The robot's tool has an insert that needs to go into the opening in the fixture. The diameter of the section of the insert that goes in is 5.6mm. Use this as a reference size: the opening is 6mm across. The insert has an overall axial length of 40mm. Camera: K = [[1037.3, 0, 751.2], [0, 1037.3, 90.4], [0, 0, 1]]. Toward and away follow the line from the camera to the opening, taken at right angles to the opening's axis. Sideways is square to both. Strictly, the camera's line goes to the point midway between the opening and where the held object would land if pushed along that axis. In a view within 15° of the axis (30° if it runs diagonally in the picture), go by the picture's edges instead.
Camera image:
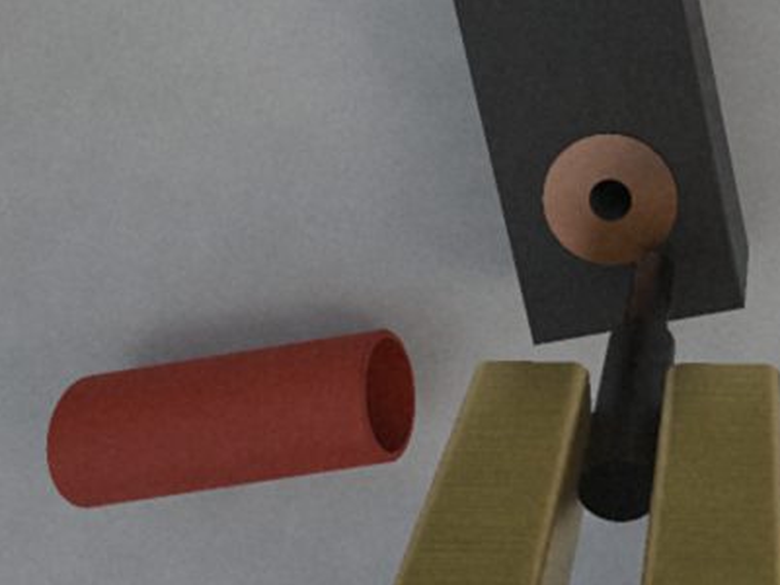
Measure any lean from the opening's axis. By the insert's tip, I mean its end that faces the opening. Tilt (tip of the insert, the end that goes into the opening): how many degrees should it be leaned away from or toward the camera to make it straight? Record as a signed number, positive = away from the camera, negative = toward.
14°
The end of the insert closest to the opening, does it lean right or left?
It leans left.
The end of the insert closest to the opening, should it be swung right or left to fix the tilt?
It should be swung right.
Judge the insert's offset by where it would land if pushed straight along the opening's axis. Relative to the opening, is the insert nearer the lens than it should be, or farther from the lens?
Farther
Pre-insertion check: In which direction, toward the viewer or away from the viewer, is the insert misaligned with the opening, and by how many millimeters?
Away from the viewer, 5.9 mm
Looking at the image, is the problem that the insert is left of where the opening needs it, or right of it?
It's right of it.
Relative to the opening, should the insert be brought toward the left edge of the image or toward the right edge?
It should be brought toward the left edge.
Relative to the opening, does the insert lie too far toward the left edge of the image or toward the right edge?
It lies too far toward the right edge.
